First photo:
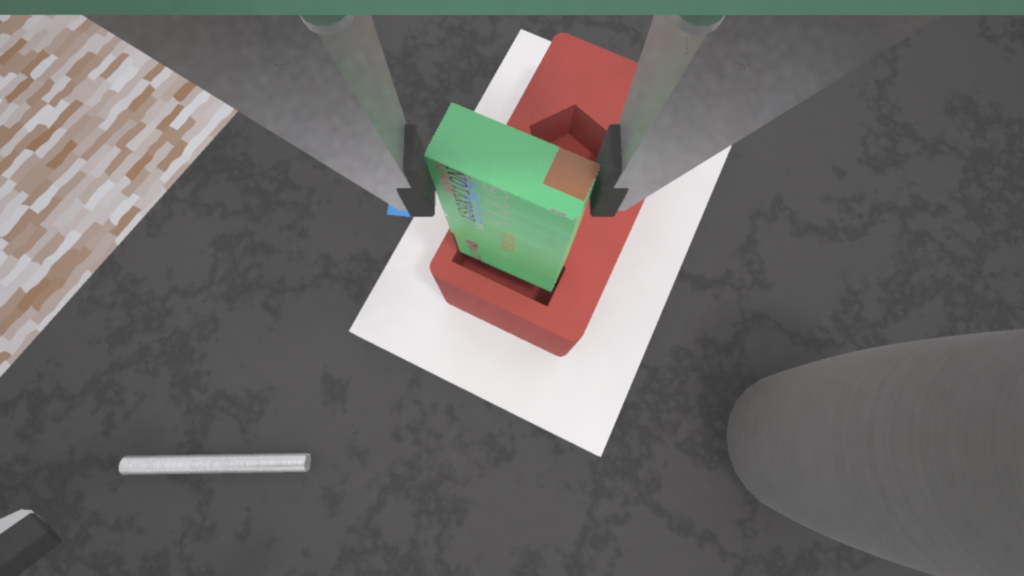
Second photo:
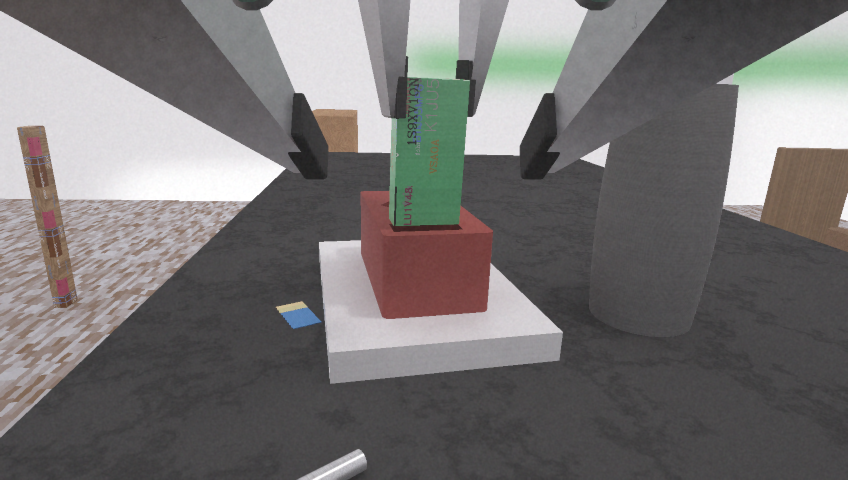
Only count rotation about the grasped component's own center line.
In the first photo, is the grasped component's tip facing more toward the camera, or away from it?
Away
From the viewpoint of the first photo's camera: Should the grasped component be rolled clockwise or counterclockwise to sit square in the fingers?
Counterclockwise
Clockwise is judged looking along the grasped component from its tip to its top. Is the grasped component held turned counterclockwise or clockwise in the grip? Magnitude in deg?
24.6 degrees counterclockwise
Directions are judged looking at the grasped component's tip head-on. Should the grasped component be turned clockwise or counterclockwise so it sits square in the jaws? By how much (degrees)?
24.6 degrees clockwise
